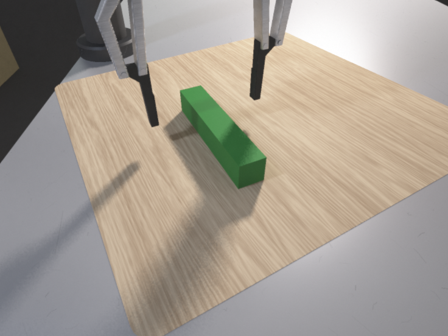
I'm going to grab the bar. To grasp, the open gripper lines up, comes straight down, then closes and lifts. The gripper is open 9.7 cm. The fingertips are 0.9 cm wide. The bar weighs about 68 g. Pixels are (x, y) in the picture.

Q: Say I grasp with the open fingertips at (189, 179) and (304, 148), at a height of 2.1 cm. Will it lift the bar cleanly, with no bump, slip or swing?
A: Yes
